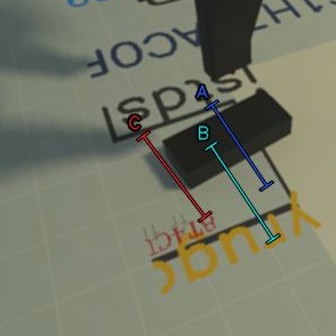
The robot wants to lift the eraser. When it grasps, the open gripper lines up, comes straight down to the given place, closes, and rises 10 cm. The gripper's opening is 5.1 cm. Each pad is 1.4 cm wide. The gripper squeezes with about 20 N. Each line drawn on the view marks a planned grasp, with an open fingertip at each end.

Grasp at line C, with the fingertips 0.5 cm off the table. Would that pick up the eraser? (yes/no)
yes
